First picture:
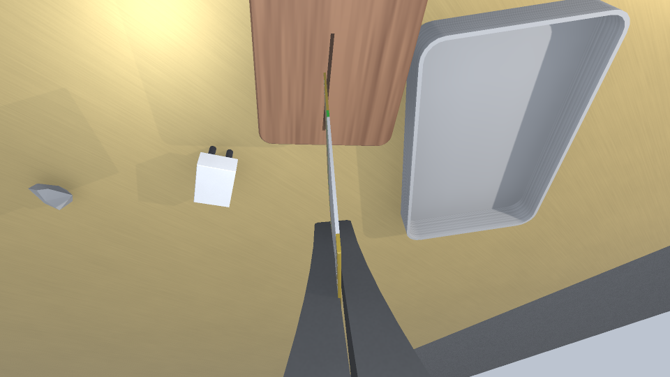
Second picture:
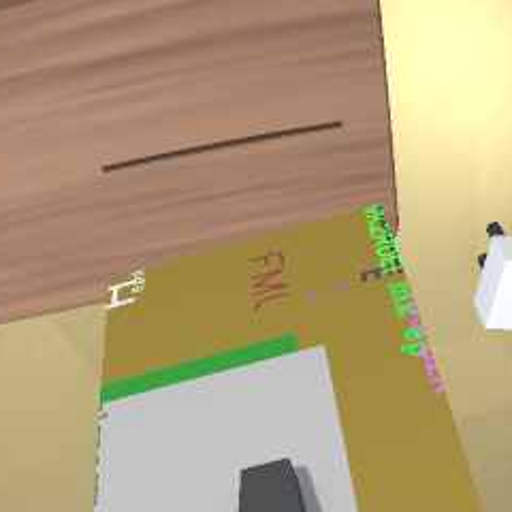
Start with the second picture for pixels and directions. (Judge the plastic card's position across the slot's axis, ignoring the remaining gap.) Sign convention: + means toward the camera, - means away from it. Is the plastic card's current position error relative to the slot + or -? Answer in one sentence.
The error is -.
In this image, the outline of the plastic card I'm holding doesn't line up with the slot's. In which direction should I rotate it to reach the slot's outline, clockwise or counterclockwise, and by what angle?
Clockwise, 7°.
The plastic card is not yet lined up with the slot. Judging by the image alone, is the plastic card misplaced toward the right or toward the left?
Toward the right
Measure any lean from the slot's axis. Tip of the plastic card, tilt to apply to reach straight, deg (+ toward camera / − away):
-2°
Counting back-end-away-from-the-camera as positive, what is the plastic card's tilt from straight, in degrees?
2 degrees
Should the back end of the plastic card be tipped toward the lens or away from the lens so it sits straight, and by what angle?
Toward the lens, 2°
